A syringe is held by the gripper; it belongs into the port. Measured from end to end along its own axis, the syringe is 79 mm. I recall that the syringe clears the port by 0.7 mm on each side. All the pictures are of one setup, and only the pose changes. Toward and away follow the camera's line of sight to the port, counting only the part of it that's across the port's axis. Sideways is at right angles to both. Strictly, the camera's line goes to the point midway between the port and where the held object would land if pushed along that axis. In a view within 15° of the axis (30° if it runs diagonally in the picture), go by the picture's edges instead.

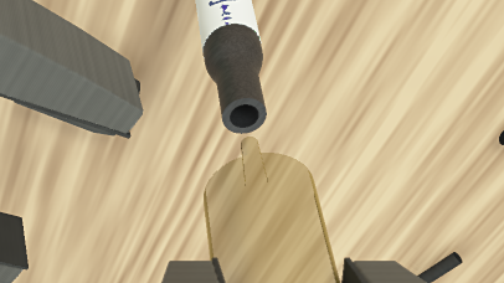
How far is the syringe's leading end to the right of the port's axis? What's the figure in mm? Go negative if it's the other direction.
0.0
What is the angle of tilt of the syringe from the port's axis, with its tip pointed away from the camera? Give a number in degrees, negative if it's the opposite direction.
0.0
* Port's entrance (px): x=244, y=116
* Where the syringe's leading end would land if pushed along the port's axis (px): x=244, y=116

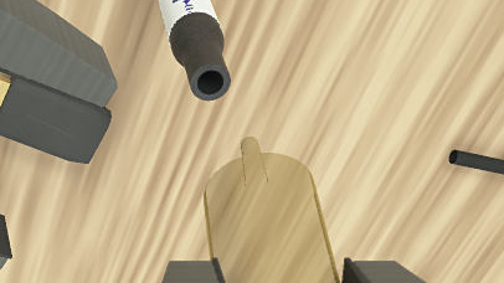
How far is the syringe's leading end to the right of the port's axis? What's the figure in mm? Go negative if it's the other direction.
3.0
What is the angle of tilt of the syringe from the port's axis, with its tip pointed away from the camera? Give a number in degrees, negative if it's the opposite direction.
-7.0
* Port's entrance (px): x=210, y=82
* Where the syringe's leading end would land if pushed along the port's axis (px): x=226, y=81
